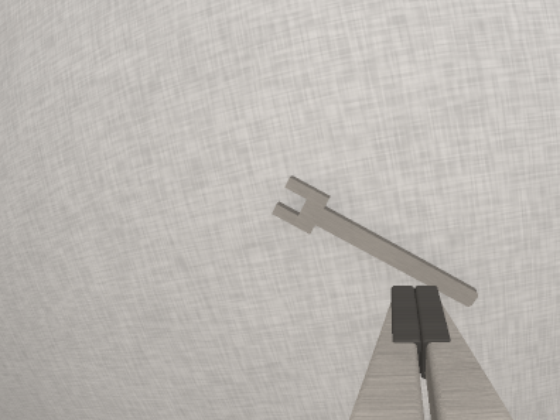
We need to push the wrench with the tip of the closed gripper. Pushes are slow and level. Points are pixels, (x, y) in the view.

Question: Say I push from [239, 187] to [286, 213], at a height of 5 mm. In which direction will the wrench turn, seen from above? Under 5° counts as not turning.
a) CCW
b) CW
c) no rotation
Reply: c
